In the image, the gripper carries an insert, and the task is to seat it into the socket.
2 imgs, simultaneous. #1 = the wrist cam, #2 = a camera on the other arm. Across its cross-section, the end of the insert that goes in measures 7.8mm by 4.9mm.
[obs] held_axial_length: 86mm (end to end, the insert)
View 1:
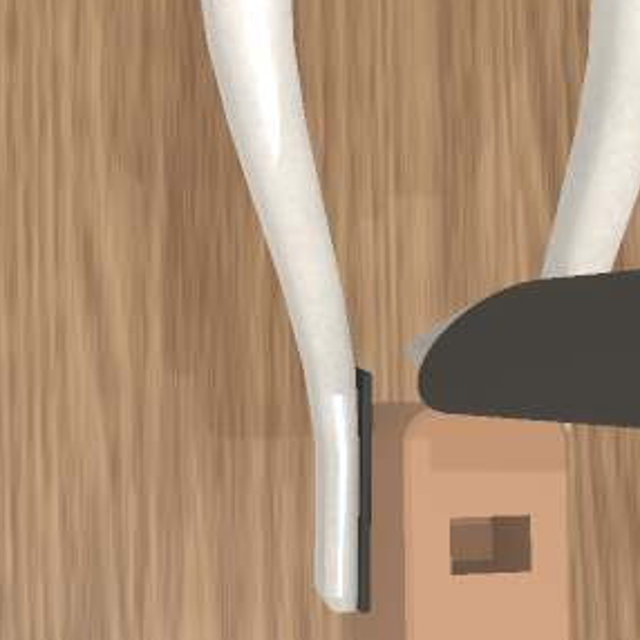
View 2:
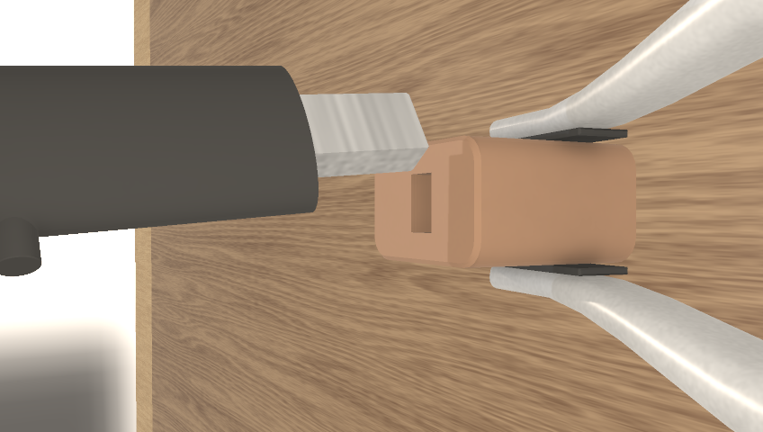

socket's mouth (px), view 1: (490, 544)
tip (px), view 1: (447, 346)
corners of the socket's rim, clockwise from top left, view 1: (449, 517), (530, 515), (531, 571), (450, 575)
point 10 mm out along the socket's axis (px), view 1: (519, 553)
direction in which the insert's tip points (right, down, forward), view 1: [-0.35, 0.03, 0.93]
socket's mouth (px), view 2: (421, 203)
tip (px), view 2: (411, 131)
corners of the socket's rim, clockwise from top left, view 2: (411, 174), (431, 172), (431, 233), (411, 232)
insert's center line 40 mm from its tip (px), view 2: (41, 148)
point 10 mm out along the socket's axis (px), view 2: (360, 202)
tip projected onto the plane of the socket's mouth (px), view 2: (503, 137)
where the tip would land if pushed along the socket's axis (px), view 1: (414, 349)

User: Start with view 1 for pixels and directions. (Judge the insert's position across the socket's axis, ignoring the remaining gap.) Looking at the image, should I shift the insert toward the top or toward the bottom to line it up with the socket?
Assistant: Shift it toward the bottom of the image.

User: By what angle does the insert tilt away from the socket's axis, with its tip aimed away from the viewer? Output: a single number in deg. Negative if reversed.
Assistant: -5

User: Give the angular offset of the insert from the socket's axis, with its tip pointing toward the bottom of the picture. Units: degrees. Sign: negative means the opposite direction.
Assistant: 0

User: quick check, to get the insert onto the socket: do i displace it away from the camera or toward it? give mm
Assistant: away from the camera, 10.7 mm

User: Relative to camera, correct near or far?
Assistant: Far

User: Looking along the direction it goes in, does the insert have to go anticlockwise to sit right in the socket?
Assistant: No

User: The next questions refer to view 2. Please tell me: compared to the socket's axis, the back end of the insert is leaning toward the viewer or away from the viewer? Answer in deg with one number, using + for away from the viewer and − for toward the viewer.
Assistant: 0
